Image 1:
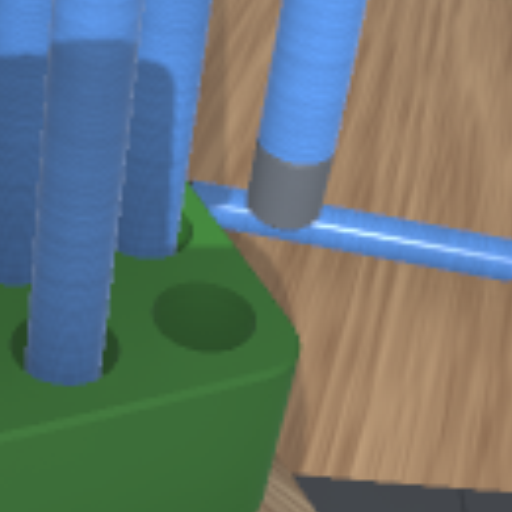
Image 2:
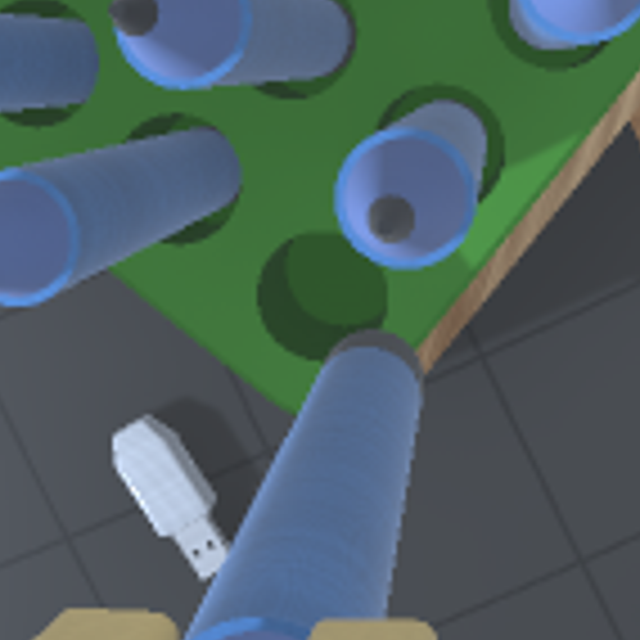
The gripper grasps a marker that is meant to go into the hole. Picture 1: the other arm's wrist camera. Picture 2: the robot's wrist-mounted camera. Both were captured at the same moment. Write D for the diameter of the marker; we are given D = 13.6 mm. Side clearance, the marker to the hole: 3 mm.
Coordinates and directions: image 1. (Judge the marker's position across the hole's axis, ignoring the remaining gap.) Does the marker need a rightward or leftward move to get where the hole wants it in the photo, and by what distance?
Leftward, 10.2 mm
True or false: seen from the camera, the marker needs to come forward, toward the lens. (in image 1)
True
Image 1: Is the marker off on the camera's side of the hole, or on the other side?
the other side
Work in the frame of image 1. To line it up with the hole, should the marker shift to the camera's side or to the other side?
the camera's side
